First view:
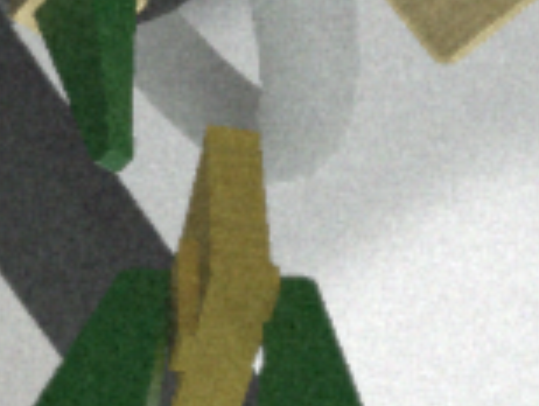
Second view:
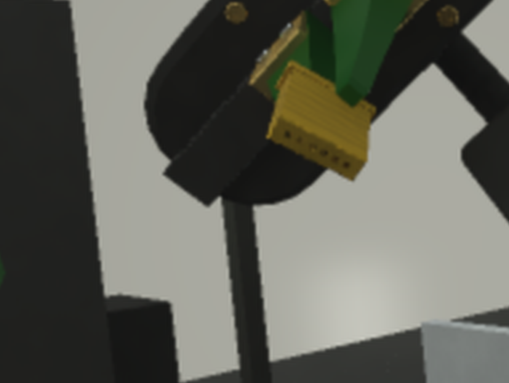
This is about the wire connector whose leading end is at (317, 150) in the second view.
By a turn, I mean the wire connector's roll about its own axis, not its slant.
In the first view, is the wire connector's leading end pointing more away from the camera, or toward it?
Away

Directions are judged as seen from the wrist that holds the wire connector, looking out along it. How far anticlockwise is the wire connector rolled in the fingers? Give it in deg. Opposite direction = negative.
-11.8

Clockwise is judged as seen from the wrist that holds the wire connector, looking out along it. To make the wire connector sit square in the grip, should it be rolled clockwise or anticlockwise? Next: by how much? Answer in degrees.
11.8° anticlockwise
